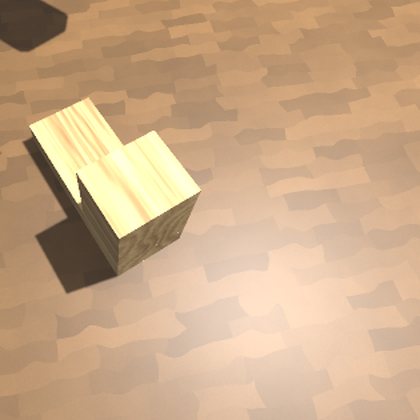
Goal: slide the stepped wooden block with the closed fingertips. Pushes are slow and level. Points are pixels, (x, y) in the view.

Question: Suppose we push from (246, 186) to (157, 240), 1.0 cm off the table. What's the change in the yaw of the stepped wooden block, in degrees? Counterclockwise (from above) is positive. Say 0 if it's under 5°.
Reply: -25
